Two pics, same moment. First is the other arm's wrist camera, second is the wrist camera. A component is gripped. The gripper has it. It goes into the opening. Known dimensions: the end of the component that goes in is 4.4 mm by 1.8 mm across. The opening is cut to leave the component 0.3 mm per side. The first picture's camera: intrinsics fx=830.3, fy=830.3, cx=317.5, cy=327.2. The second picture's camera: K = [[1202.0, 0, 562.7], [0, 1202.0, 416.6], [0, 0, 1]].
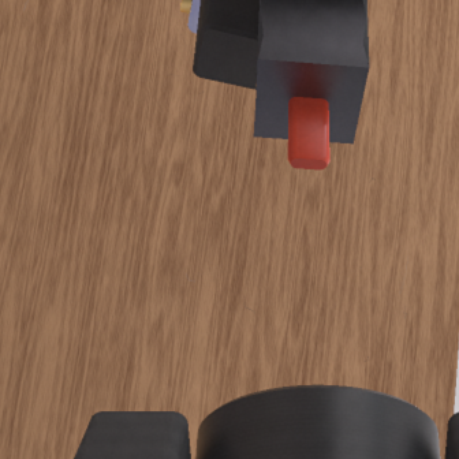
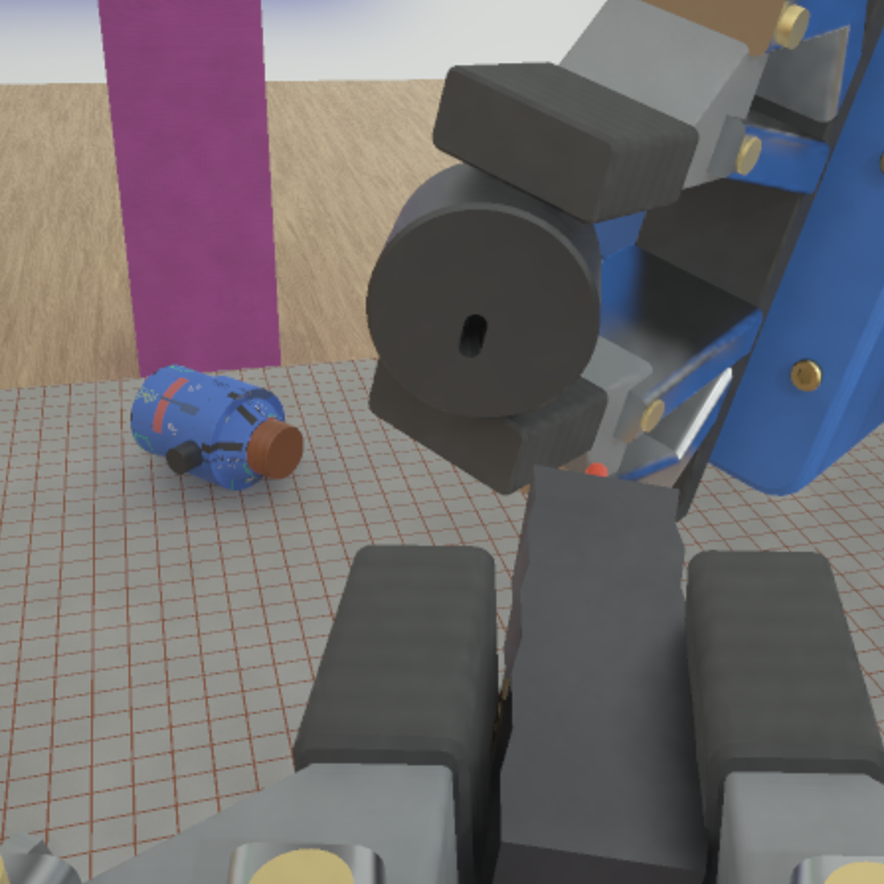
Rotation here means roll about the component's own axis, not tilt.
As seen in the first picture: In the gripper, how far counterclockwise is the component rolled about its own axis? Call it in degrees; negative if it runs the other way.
10

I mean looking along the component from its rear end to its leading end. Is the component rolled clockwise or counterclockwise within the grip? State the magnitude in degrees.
Clockwise, 10°

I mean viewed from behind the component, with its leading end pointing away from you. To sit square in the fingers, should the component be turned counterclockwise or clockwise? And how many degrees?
Counterclockwise, 10°

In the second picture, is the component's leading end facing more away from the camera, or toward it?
Away
